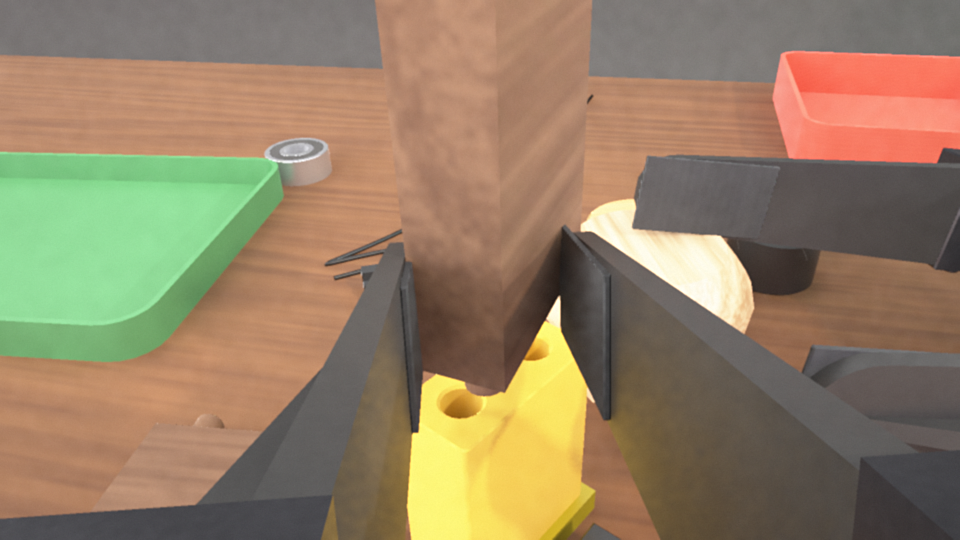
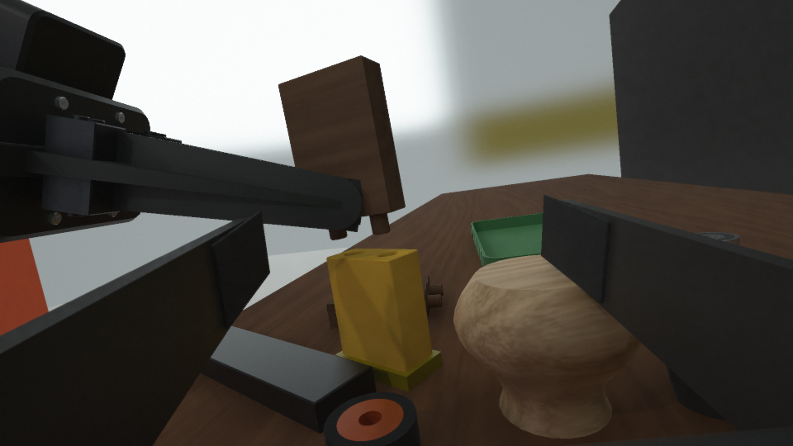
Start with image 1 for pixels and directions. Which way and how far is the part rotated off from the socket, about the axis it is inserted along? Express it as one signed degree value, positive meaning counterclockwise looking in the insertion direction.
+18°

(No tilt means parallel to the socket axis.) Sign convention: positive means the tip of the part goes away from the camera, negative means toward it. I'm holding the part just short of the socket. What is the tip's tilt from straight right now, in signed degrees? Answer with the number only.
2

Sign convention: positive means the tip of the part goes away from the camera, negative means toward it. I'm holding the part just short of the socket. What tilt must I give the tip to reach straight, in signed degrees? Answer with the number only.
-2

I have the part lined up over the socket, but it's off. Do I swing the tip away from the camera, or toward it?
Toward the camera.

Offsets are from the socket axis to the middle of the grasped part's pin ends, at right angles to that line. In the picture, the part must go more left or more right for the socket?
More left

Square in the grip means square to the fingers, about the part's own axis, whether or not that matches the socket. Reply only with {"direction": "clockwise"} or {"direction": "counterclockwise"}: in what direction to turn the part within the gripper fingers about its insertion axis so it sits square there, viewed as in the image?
{"direction": "counterclockwise"}

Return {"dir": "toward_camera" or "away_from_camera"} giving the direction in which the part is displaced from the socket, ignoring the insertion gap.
{"dir": "toward_camera"}

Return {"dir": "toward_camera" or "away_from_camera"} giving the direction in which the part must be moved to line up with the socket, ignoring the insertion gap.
{"dir": "away_from_camera"}
